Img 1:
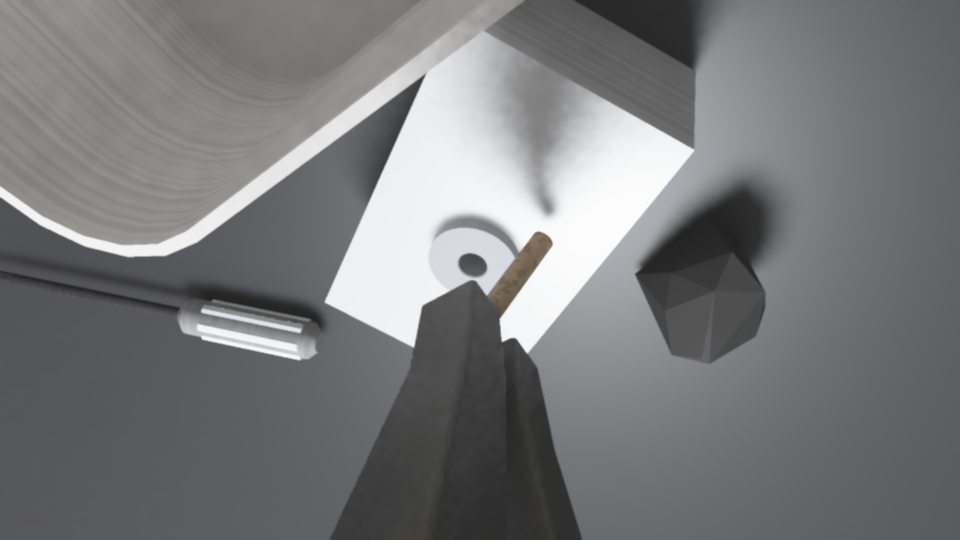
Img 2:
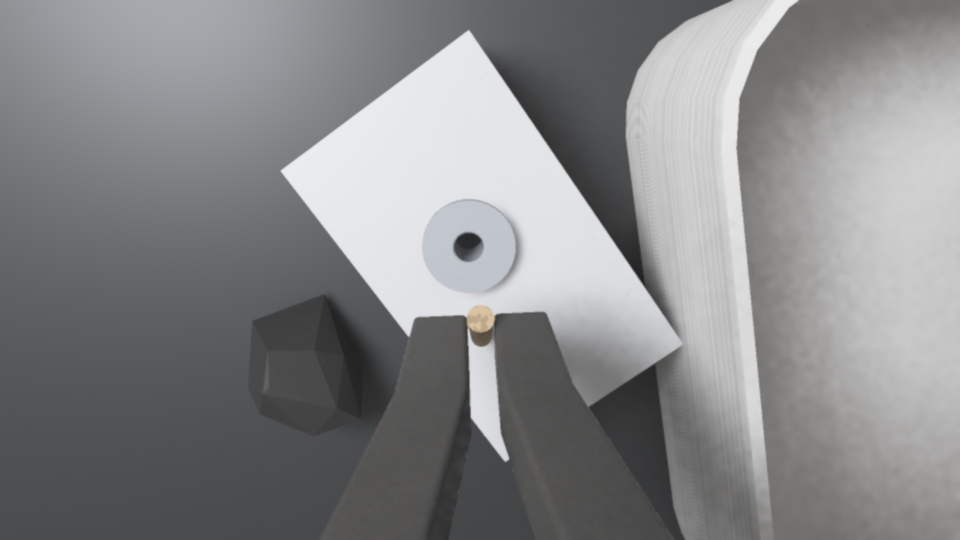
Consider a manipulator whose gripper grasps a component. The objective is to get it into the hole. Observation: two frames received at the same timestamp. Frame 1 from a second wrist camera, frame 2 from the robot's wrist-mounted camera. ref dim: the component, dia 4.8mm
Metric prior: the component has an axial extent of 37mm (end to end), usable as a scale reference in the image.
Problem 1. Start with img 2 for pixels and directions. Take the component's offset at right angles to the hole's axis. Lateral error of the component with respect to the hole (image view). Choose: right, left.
Right
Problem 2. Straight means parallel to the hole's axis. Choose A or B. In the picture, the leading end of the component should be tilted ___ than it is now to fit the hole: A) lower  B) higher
B
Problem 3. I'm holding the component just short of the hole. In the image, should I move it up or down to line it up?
up
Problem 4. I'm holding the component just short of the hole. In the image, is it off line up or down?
down
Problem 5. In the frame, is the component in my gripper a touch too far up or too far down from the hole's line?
down
